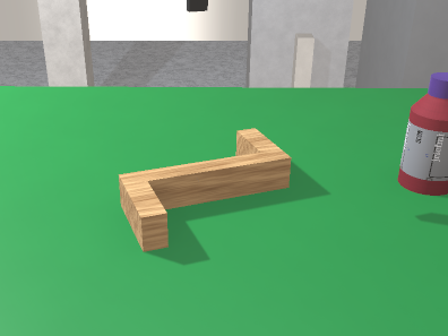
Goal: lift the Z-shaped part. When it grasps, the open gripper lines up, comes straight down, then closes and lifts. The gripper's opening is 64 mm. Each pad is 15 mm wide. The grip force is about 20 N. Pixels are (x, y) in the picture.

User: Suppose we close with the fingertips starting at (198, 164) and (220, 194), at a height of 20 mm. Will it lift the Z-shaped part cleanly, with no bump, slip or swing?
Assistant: Yes.
